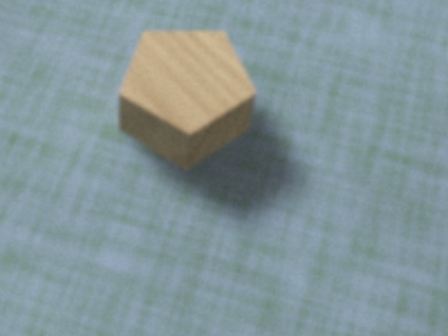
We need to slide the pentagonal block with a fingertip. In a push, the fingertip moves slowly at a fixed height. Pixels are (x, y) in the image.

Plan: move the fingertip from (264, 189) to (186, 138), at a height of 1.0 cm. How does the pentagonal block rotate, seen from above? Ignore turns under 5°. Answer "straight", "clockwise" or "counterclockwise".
clockwise
